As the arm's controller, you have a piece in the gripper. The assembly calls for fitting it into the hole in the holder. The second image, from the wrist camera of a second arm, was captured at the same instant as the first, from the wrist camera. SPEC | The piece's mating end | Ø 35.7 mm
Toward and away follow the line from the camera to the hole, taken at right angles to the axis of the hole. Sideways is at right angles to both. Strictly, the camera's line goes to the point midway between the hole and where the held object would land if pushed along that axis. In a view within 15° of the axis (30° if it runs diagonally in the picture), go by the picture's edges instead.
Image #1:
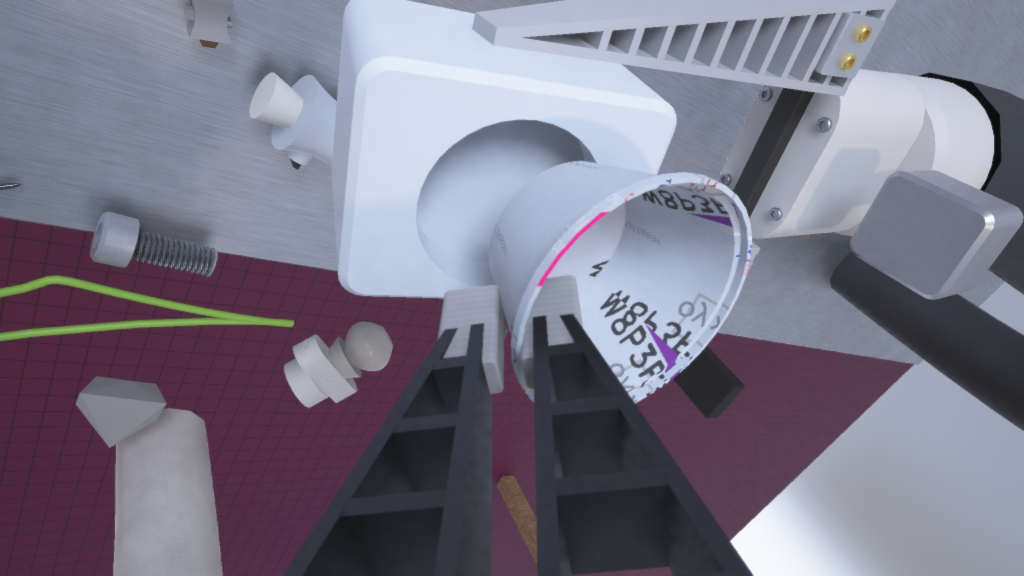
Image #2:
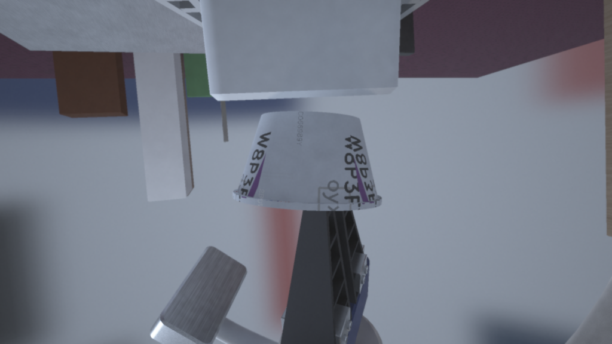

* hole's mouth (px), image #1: (512, 211)
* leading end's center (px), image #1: (560, 236)
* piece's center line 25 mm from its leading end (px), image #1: (627, 297)
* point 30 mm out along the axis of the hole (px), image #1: (552, 291)
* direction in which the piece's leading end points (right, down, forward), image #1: [-0.47, -0.53, 0.71]
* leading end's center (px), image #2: (310, 118)
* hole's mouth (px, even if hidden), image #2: (307, 94)
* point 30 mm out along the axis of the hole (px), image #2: (309, 169)
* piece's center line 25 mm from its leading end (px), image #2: (307, 186)
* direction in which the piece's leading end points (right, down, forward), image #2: [0.04, -1.00, -0.05]
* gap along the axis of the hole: 8 mm
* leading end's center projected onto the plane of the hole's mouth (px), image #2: (309, 95)
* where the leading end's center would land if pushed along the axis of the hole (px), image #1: (549, 217)
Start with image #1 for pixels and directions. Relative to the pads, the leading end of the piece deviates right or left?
left
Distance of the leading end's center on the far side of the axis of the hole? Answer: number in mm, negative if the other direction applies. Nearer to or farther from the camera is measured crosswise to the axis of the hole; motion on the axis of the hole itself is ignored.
+7
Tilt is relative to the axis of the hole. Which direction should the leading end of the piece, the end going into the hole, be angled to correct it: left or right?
right
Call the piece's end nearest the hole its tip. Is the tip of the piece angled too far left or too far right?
Too far left
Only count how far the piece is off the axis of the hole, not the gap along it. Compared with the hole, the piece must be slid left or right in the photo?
Left
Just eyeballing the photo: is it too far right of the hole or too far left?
It's too far right.
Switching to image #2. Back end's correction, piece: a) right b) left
a
